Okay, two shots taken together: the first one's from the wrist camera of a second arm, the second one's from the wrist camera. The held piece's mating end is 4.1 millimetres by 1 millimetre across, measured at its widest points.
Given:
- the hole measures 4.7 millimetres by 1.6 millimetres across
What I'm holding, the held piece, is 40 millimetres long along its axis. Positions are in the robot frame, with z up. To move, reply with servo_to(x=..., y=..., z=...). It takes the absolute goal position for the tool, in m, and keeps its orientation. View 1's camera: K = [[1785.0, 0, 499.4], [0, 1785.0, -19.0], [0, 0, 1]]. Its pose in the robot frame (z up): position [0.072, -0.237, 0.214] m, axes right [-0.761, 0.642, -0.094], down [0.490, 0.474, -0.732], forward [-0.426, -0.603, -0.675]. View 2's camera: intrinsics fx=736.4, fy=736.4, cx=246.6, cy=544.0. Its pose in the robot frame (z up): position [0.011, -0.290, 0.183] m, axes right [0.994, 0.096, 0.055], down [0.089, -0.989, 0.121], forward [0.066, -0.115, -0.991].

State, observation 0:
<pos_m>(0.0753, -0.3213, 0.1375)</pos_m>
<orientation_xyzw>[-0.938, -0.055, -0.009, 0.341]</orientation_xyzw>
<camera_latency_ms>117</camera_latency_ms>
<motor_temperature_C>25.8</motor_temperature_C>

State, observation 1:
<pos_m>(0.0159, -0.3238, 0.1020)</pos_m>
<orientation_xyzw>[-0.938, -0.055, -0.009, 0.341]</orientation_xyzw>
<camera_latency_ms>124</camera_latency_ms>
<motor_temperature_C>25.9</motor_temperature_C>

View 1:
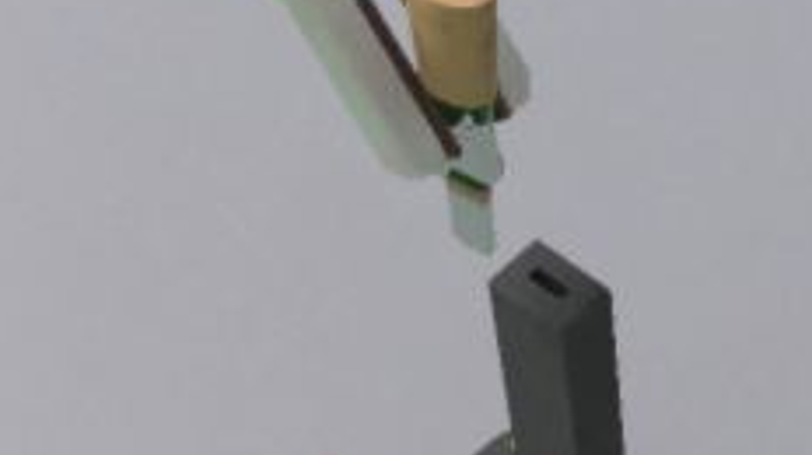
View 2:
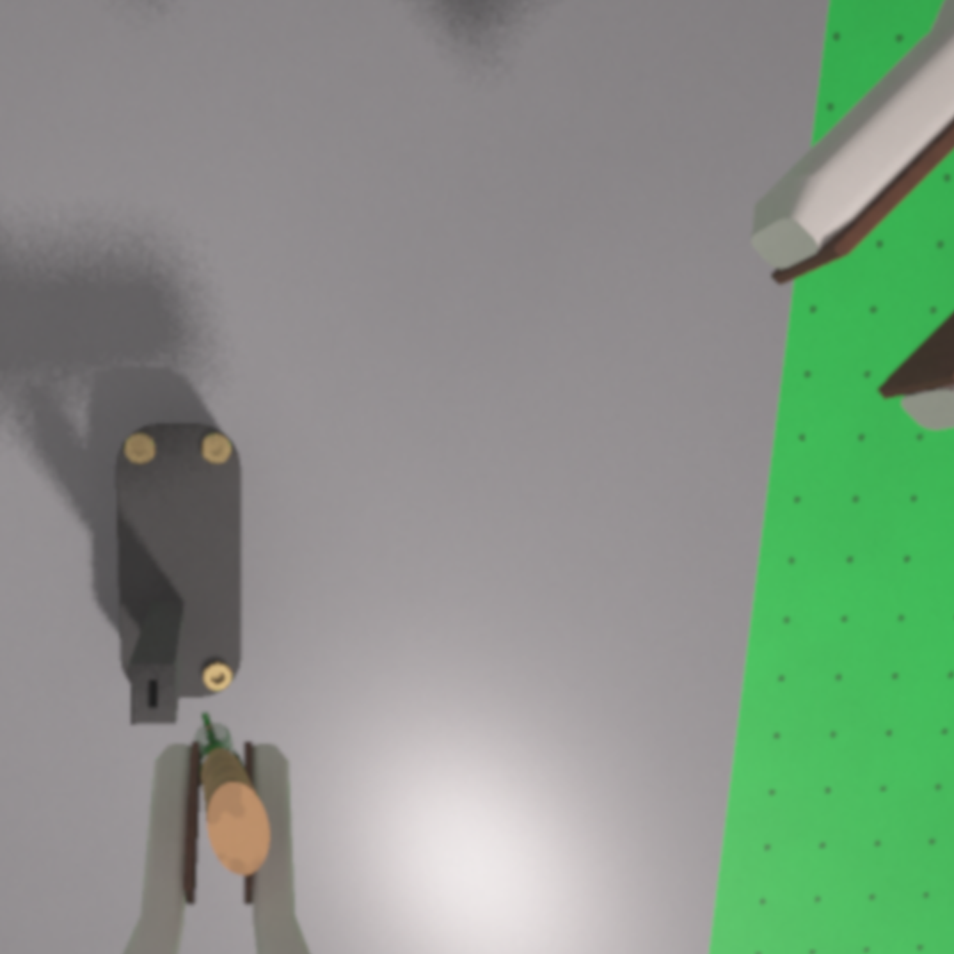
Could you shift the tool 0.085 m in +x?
servo_to(x=0.1009, y=-0.3238, z=0.1020)
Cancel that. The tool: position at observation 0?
(0.0753, -0.3213, 0.1375)
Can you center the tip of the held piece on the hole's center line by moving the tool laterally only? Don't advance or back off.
servo_to(x=0.0073, y=-0.3246, z=0.1020)
